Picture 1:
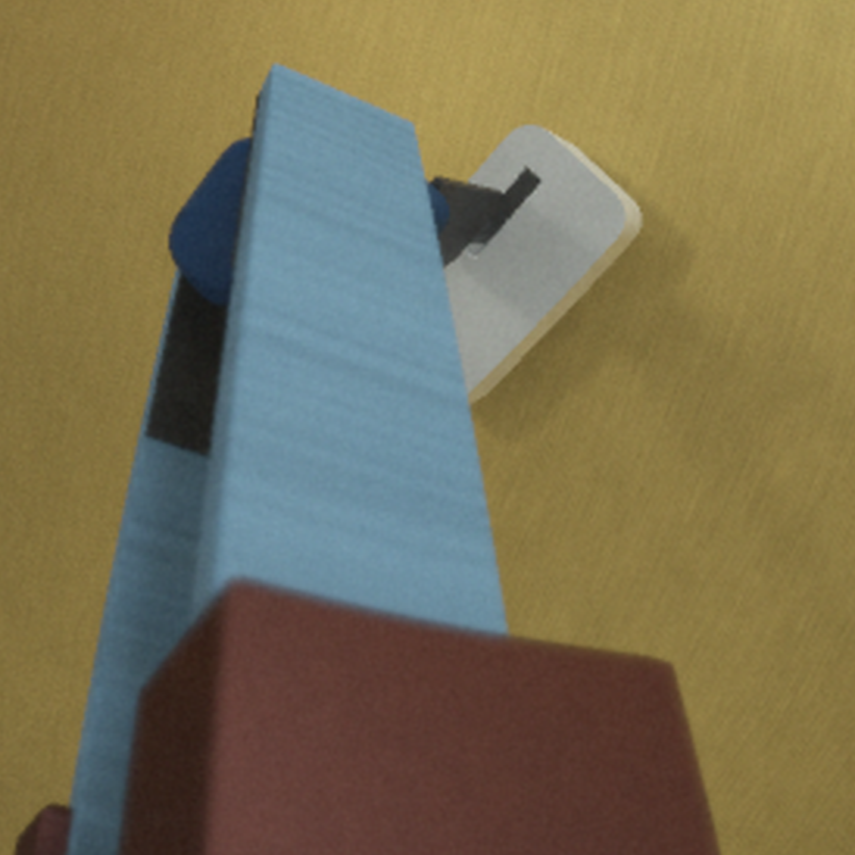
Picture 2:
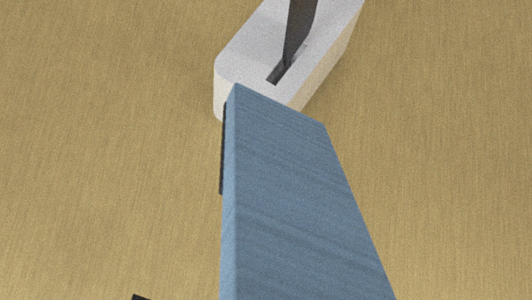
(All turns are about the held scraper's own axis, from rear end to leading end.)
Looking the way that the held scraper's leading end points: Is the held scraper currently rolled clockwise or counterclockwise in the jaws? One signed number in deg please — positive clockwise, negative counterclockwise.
+3
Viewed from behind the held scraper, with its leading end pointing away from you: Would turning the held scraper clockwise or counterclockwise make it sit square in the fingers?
Counterclockwise
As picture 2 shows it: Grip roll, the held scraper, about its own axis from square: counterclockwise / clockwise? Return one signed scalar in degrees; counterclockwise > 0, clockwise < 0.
-3
